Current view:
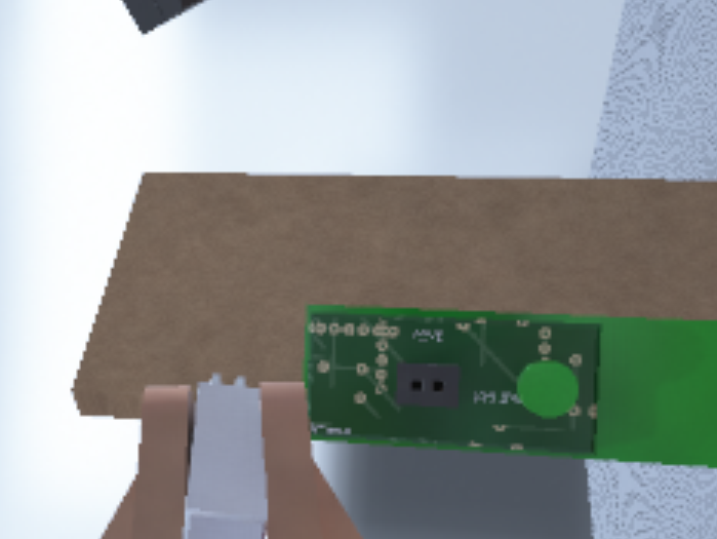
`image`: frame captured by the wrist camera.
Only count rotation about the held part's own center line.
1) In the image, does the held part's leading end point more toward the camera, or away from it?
Away

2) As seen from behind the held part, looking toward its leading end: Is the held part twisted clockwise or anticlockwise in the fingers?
Clockwise
